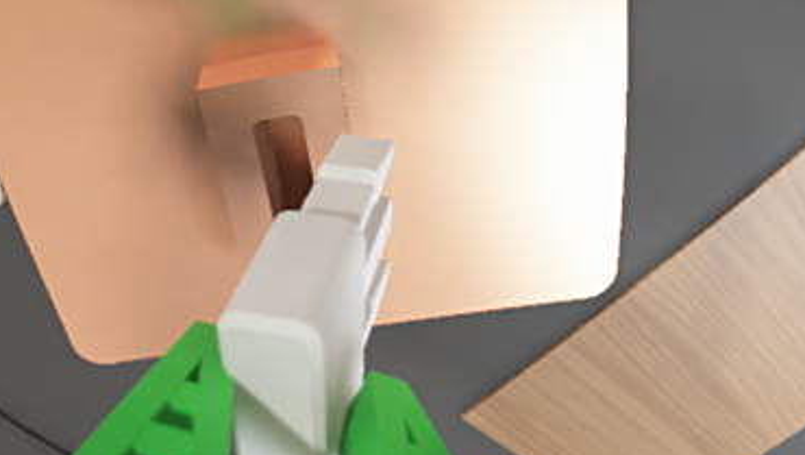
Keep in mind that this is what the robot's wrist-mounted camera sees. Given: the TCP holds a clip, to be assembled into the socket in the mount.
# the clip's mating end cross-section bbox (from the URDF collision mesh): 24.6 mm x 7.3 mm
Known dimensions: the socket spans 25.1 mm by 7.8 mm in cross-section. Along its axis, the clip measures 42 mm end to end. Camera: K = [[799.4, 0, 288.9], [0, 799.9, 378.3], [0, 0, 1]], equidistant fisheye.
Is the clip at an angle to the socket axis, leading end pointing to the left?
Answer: no
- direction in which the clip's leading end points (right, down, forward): [0.29, -0.69, 0.66]
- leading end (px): (366, 206)
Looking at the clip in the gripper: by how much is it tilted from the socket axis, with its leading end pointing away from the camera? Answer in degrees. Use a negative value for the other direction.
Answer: -2
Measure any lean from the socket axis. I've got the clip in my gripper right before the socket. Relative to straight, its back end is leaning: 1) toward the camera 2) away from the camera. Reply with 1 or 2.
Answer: 2
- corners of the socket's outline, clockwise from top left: (250, 122), (301, 113), (327, 248), (281, 255)
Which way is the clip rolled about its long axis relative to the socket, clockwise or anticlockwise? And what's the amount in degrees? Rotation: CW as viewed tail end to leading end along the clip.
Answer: 8 degrees clockwise
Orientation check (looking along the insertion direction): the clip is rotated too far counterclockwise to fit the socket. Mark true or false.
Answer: False
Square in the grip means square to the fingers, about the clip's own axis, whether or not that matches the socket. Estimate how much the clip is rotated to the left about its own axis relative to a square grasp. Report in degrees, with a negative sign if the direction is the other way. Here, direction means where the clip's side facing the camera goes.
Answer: +25
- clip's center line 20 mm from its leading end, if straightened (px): (379, 291)
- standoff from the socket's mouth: 16.3 mm
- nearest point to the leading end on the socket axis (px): (290, 243)
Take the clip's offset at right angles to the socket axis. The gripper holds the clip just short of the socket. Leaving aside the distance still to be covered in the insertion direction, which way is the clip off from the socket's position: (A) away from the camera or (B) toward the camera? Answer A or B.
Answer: B
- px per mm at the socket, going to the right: 6.3
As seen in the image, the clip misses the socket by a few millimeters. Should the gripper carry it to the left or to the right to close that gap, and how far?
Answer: To the left, 11.0 mm
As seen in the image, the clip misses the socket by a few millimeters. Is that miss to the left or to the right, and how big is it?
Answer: To the right, 11.0 mm
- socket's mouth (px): (290, 188)
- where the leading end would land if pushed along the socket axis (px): (357, 154)
